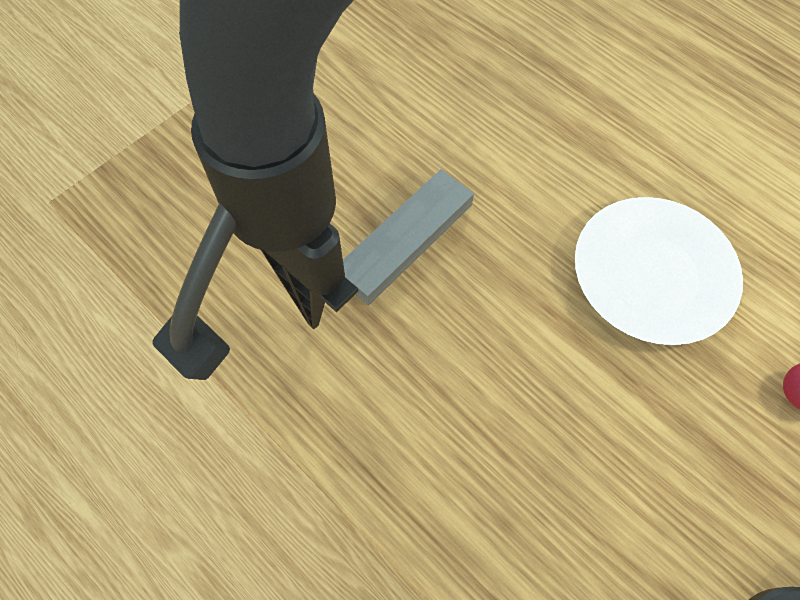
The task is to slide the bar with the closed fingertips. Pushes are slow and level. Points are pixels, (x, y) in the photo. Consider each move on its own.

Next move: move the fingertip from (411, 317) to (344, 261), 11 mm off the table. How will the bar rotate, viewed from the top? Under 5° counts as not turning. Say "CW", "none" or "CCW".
CW

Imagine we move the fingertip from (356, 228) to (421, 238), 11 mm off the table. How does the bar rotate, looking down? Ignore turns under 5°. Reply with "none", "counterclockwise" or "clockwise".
counterclockwise

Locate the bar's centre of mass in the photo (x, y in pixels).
(405, 235)

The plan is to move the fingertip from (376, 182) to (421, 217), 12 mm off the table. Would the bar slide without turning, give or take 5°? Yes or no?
No

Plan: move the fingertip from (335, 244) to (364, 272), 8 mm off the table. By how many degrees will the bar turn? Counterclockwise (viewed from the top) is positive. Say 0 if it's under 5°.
16
